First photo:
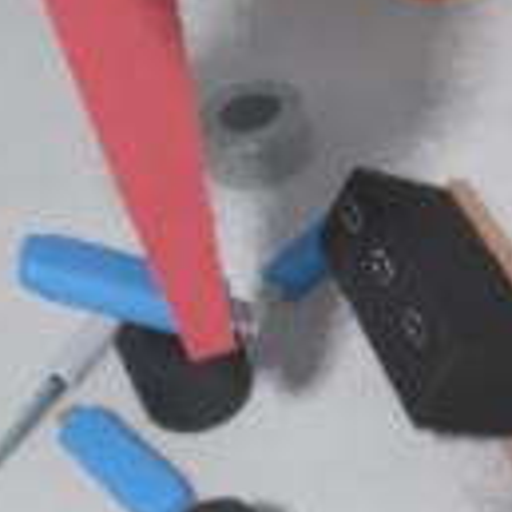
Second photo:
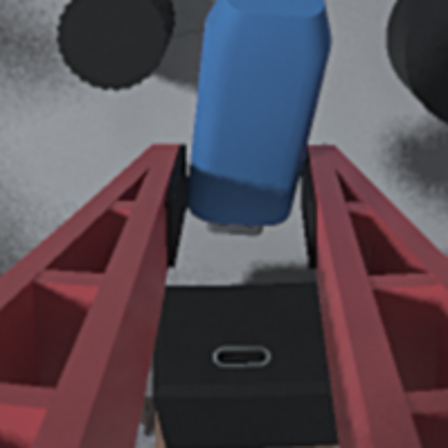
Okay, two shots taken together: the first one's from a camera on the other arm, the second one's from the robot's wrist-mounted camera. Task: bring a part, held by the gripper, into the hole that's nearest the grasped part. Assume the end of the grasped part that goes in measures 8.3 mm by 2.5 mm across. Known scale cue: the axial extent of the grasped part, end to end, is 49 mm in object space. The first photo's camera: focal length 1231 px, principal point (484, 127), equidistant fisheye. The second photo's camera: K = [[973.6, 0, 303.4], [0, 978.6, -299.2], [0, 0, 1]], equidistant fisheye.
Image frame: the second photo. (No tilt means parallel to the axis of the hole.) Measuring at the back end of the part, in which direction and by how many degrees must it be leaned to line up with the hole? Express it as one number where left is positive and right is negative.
+7°
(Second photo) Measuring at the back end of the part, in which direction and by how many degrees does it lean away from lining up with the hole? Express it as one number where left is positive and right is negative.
-7°
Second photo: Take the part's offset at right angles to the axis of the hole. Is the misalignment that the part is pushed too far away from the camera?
Yes
